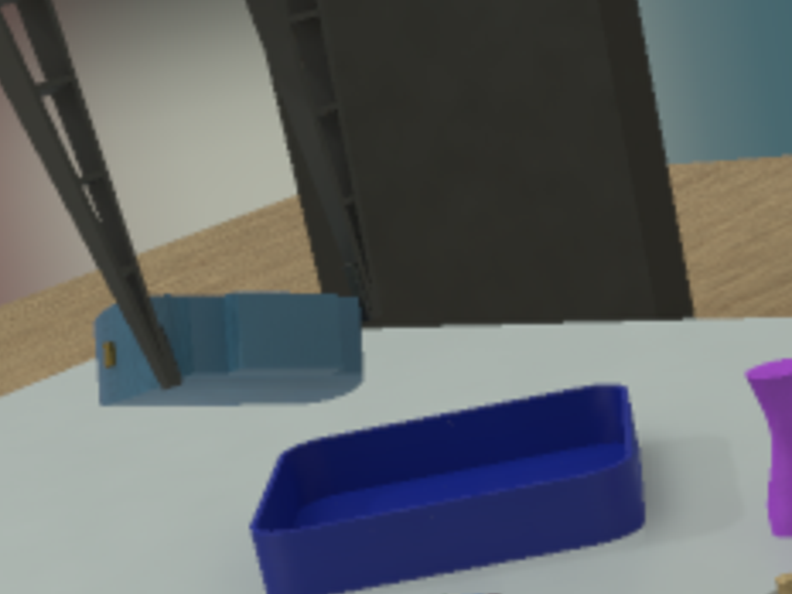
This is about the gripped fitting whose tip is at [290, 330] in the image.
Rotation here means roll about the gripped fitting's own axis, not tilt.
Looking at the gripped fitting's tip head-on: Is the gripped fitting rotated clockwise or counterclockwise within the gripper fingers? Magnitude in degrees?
clockwise, 17°
